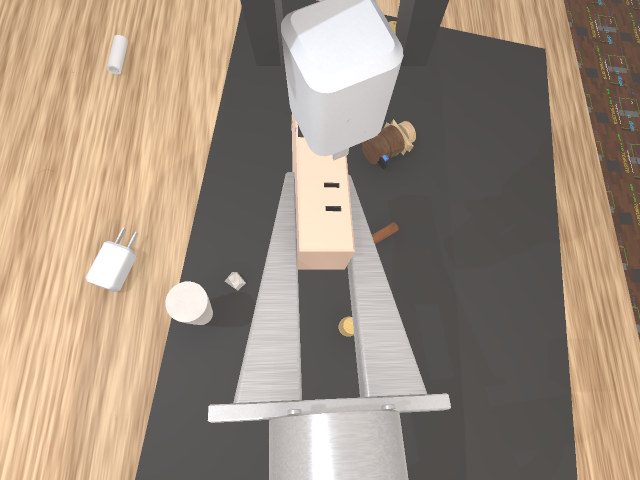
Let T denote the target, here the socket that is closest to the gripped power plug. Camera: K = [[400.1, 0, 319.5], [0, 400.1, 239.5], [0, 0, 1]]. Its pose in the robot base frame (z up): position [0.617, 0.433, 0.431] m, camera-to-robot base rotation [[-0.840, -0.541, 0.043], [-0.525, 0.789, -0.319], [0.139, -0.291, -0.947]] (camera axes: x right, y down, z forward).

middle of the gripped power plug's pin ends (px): [333, 143]
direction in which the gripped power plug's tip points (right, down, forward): [0.00, 0.24, 0.97]
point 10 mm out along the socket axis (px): [336, 185]
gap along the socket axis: 31.6 mm
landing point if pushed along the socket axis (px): [322, 184]
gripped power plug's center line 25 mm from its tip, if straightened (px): [345, 99]

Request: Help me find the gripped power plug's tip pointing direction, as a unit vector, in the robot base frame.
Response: [-0.09, -0.12, -0.99]

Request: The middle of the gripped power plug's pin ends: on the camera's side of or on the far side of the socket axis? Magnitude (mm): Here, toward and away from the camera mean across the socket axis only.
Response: 5.0 mm to the far side

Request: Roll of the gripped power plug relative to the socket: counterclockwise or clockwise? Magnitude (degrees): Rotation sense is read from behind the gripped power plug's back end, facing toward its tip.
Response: 22° counterclockwise

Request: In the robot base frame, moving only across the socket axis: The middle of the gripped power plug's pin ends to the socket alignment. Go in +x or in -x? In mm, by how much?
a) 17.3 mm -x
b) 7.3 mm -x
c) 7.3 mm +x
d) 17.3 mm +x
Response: b

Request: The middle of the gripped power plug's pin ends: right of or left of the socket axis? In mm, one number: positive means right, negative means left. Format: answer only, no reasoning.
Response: -6.2

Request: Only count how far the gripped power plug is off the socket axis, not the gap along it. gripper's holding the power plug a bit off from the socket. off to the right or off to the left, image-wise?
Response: to the left

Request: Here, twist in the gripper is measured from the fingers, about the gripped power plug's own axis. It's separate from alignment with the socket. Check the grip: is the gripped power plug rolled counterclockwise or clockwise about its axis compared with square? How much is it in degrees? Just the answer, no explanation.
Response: 24° counterclockwise

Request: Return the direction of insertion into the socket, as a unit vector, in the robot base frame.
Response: [-0.06, 0.10, -0.99]

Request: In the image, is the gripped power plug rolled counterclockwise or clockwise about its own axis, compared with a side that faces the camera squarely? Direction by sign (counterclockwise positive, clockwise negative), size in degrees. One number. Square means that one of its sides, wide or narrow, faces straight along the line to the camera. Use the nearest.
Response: 29

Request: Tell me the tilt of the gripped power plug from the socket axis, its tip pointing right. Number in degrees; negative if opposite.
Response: 5

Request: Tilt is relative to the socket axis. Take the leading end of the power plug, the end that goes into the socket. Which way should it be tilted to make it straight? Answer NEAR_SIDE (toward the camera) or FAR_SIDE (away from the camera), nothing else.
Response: NEAR_SIDE

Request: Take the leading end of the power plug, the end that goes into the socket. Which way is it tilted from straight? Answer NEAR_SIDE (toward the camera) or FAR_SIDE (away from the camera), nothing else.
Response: FAR_SIDE
